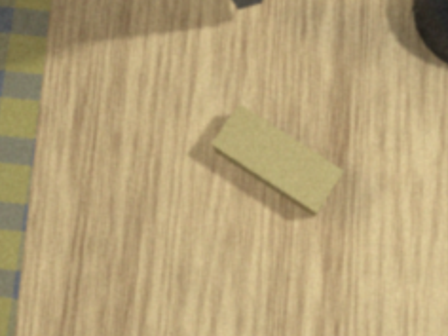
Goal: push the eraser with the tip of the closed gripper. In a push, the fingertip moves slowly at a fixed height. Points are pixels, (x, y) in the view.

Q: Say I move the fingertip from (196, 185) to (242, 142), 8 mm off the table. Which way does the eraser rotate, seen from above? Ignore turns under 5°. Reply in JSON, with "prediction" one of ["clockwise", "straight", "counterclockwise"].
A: {"prediction": "clockwise"}
